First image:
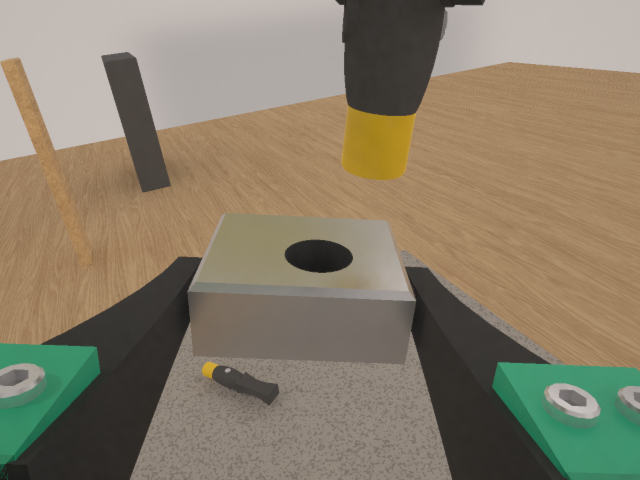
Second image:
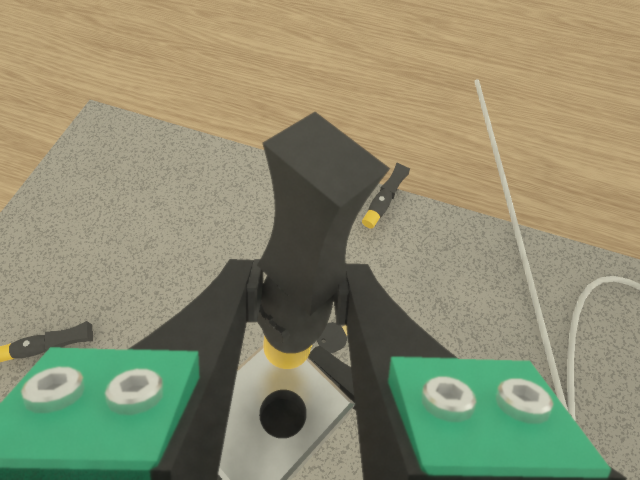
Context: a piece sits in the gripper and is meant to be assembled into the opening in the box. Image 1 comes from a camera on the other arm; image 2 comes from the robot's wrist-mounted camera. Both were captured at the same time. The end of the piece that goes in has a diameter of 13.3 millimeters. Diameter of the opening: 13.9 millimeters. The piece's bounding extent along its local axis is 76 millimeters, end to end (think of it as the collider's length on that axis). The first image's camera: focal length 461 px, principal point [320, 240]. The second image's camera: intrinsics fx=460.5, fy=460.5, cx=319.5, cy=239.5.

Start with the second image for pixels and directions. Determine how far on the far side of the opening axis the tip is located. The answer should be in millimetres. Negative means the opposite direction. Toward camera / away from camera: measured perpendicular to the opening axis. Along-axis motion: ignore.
+14
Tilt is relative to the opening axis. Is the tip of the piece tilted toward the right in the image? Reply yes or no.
no
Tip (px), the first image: [372, 168]
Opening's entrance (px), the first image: [318, 255]
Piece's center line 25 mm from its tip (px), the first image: [392, 37]
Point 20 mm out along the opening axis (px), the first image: [324, 159]
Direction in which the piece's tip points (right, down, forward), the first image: [-0.08, 0.87, 0.48]
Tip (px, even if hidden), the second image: [286, 346]
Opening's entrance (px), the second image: [283, 413]
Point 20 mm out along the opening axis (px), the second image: [285, 393]
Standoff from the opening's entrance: 16 mm
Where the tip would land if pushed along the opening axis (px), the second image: [285, 365]
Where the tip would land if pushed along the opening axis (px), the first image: [365, 235]
